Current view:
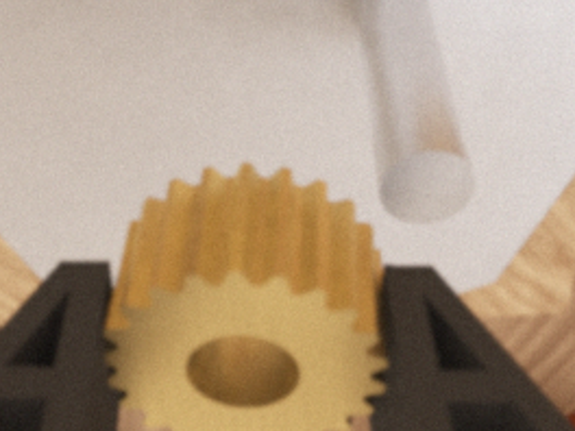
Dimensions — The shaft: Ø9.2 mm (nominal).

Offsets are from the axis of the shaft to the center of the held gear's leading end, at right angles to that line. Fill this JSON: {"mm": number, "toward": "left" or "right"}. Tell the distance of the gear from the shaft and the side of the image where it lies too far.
{"mm": 17, "toward": "left"}
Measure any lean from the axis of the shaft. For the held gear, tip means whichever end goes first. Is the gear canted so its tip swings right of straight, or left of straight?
Right
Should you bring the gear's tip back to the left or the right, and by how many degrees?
The left, 3.6°
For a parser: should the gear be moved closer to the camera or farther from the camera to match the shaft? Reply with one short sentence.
It should be moved closer to the camera.
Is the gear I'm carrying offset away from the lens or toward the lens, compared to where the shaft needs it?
It's offset away from the lens.
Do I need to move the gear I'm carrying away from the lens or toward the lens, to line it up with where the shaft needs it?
I need to move it toward the lens.
